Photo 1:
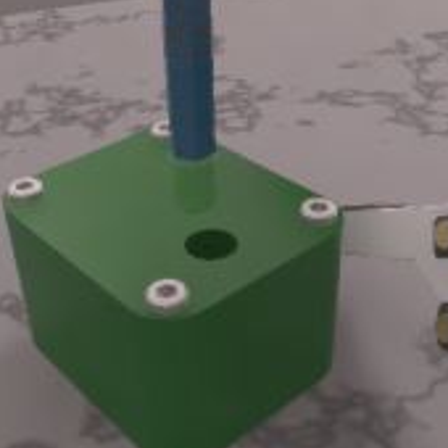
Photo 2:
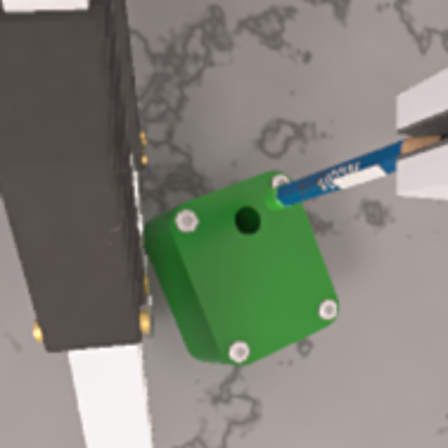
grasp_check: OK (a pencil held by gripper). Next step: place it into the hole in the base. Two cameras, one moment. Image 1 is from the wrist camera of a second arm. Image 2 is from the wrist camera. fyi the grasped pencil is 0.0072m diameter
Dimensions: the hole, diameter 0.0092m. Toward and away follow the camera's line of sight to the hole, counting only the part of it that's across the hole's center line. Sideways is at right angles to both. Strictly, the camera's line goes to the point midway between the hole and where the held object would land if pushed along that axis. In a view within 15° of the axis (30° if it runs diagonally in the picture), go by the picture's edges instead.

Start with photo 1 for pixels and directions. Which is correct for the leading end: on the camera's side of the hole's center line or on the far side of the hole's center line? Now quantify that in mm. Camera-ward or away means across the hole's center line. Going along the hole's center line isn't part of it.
6.2 mm to the camera's side

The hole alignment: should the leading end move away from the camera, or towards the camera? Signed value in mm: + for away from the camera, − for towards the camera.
+6.2

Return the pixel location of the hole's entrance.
[211, 244]

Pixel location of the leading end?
[195, 204]

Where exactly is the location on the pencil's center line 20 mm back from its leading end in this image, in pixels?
[189, 83]

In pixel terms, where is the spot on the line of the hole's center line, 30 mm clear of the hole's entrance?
[204, 78]

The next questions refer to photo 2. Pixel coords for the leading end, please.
[273, 199]

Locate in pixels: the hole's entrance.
[247, 220]

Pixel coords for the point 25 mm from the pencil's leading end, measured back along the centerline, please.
[309, 187]

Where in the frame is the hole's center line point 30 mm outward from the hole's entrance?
[286, 208]

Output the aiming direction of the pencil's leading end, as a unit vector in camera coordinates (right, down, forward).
[-0.45, 0.00, 0.89]

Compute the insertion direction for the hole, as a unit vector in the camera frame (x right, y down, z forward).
[-0.45, 0.00, 0.89]

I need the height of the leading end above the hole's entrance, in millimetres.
12.1

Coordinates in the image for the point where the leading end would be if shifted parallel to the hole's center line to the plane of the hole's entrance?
[259, 204]

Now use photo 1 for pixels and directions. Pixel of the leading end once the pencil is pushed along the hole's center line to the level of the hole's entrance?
[198, 266]

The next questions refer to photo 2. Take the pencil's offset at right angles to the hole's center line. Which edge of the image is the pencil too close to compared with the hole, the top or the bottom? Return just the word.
top

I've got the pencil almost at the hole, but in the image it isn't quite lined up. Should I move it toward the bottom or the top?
bottom

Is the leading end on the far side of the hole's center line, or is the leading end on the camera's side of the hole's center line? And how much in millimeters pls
5.4 mm to the far side

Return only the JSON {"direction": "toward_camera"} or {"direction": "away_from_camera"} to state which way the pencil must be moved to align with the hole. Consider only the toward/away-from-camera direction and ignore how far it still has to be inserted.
{"direction": "toward_camera"}

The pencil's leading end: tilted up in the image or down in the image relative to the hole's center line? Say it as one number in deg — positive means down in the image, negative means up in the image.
0
